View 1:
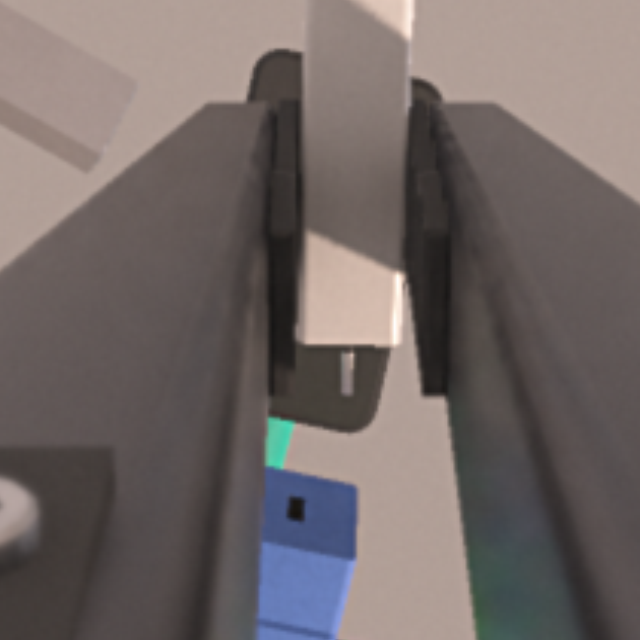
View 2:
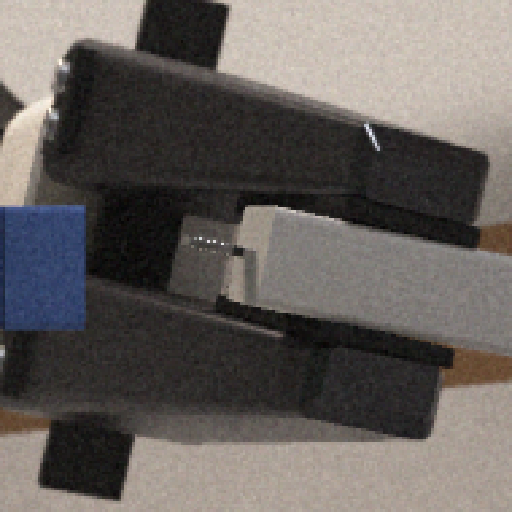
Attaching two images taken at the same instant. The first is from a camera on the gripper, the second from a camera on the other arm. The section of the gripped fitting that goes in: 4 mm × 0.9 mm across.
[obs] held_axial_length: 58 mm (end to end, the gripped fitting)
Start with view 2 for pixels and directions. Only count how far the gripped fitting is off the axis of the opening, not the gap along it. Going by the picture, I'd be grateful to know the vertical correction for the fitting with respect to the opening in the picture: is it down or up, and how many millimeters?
Down, 2.4 mm

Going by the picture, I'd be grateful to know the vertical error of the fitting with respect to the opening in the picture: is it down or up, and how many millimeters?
Up, 2.4 mm

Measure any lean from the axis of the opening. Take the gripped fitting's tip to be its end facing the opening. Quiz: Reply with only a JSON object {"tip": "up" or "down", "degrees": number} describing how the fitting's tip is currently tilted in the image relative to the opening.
{"tip": "up", "degrees": 11.3}

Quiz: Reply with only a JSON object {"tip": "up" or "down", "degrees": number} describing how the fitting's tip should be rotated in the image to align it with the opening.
{"tip": "down", "degrees": 11.3}

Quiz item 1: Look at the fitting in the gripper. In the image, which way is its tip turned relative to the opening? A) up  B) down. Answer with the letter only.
A

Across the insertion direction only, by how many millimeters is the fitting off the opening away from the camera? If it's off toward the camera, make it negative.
-7.7 mm

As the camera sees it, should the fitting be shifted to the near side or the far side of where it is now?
the far side
